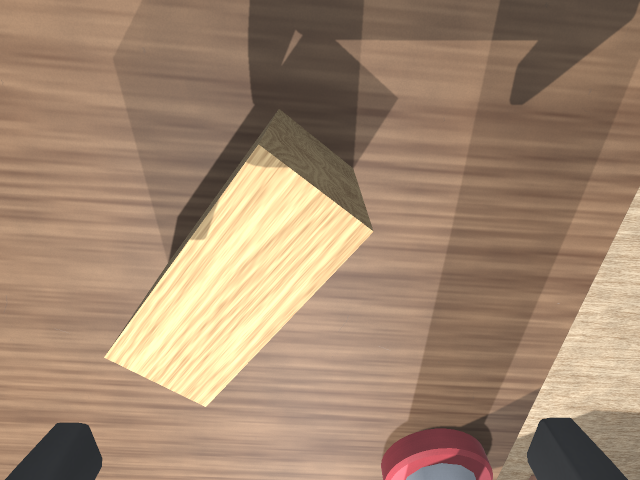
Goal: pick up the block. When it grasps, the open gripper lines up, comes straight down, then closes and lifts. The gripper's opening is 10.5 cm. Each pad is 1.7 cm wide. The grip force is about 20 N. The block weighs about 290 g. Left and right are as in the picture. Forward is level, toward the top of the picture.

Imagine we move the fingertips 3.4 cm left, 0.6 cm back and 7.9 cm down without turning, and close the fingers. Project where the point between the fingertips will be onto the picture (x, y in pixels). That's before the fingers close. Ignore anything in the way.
[235, 281]

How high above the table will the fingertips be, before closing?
6.6 cm

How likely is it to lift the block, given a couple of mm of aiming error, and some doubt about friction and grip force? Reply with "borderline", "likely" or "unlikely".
likely
